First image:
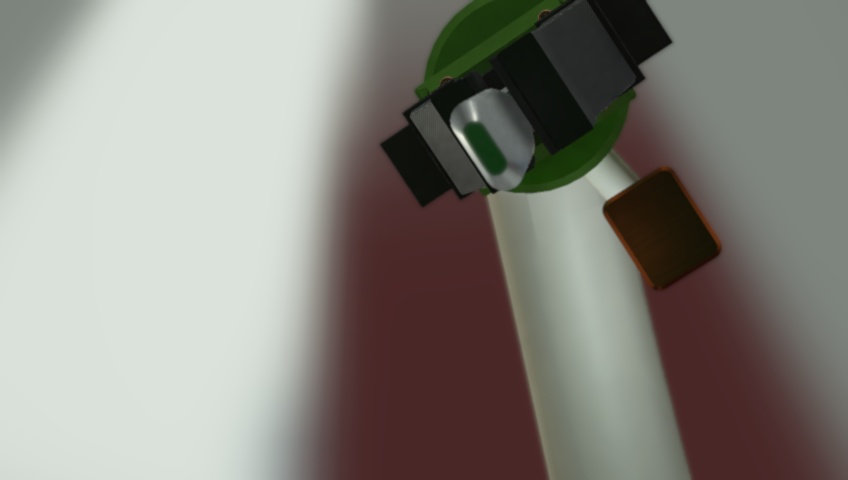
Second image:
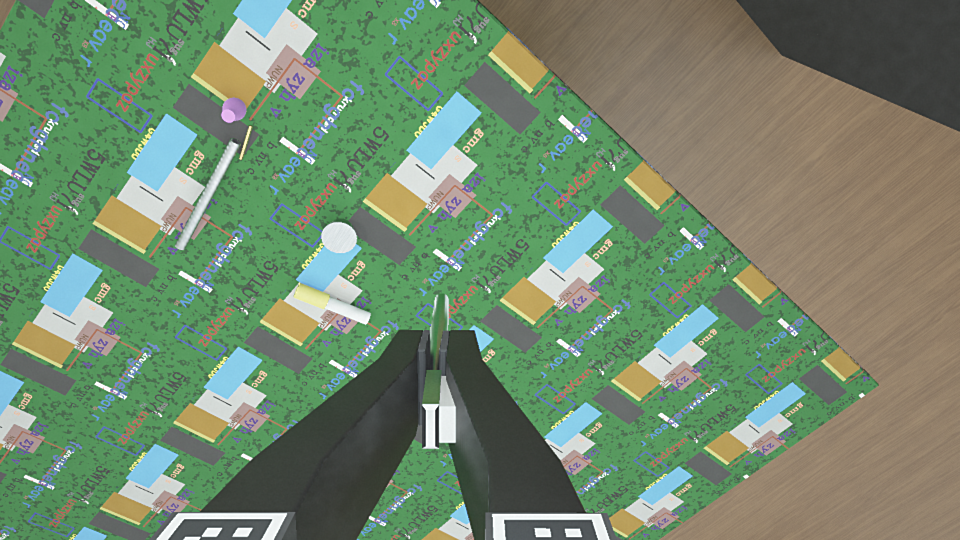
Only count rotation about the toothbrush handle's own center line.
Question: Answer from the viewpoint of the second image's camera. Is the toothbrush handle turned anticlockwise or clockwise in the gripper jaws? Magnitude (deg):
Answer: 0°
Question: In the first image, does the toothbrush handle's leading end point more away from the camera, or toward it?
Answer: toward
